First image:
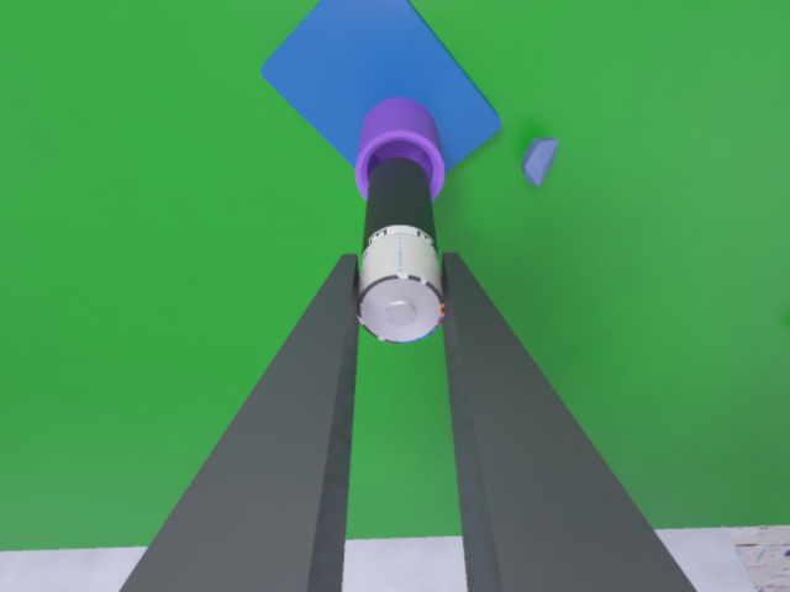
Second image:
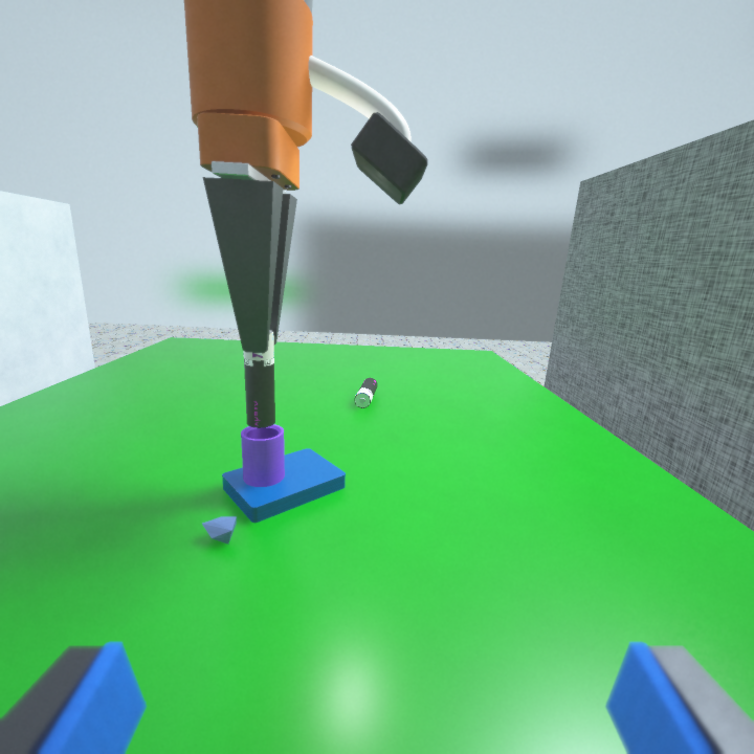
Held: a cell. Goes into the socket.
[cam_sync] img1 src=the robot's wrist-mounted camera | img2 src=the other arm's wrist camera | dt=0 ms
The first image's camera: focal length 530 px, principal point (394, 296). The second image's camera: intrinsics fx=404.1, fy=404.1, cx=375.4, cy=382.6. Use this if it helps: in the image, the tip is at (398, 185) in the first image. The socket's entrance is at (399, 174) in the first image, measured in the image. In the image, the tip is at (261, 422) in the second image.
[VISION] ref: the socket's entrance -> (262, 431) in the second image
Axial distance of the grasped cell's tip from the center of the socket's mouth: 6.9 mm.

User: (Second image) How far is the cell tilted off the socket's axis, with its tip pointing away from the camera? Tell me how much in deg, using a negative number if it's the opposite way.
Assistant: 0
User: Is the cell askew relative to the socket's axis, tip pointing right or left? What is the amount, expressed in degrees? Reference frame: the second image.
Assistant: 0 degrees
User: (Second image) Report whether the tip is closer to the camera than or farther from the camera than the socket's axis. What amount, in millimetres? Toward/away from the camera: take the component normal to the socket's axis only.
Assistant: 1 mm farther
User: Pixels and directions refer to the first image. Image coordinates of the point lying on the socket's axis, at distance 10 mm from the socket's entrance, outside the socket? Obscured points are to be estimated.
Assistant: (400, 187)
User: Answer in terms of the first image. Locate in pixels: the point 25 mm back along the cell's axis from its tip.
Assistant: (399, 220)
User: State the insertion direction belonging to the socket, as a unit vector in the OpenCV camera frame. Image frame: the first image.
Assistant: [0.00, -0.59, 0.80]
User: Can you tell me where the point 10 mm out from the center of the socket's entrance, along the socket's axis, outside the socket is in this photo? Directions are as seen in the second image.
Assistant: (262, 419)
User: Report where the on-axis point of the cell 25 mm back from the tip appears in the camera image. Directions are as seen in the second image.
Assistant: (260, 391)
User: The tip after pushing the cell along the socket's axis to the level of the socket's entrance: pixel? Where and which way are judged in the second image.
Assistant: (261, 431)
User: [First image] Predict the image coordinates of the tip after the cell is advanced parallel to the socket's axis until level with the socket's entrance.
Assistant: (398, 177)
